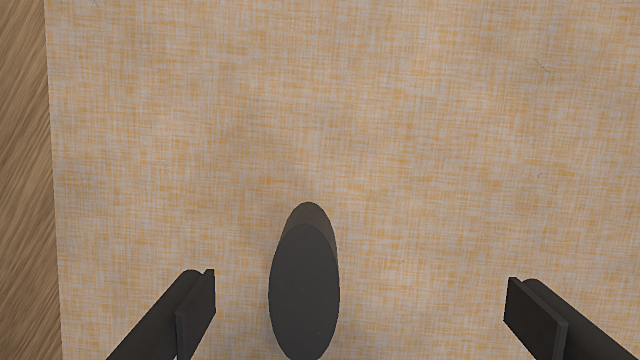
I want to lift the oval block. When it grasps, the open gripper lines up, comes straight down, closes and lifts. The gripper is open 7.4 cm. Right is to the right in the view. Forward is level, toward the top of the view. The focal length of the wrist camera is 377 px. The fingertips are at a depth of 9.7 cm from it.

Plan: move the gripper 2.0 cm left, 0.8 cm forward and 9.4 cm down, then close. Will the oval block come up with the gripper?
No

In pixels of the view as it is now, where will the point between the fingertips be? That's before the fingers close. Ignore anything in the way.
(302, 188)

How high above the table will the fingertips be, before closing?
2.8 cm

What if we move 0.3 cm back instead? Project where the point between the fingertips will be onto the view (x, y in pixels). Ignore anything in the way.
(359, 306)

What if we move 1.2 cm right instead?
(405, 294)

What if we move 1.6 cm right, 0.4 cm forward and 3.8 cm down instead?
(396, 231)
